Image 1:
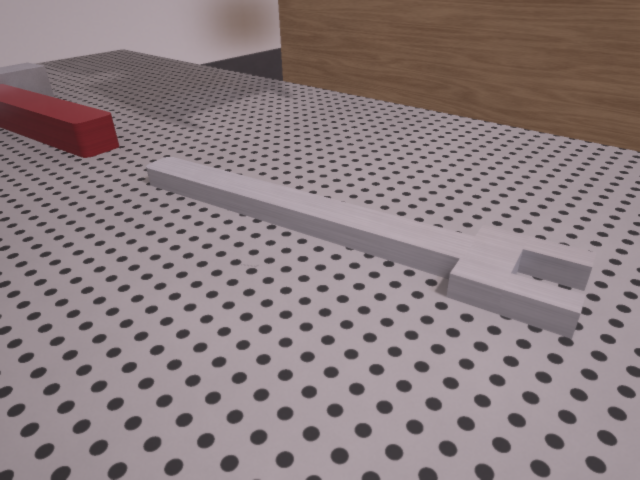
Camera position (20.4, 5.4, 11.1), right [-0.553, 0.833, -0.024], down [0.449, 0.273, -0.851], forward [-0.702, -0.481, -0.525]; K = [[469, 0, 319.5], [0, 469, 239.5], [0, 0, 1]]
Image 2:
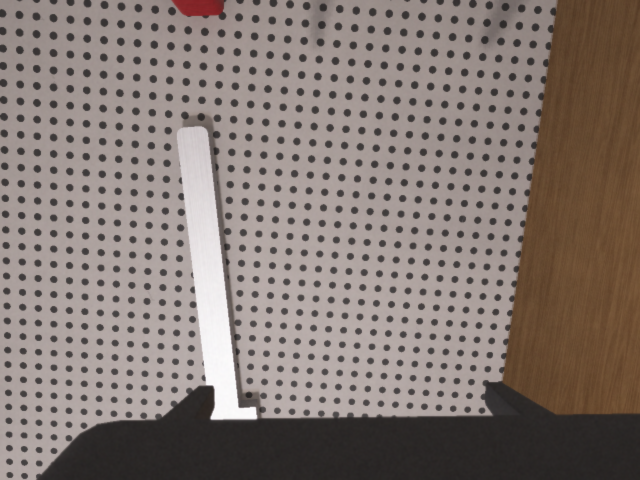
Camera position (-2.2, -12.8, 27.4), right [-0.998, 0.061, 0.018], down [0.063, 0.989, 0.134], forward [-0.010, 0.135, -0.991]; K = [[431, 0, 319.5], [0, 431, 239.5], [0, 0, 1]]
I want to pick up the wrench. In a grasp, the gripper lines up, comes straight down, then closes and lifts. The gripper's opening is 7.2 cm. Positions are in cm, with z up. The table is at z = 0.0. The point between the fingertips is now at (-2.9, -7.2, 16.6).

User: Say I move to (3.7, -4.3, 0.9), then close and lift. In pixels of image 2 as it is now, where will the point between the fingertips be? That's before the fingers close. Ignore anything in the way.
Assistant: (227, 323)

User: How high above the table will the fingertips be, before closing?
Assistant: 0.9 cm

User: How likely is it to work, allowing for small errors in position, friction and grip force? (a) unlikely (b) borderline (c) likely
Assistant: b

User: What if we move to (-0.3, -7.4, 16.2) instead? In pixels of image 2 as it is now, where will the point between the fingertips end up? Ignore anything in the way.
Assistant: (255, 387)

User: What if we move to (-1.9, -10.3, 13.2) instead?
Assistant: (307, 259)

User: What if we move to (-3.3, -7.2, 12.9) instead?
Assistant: (352, 341)
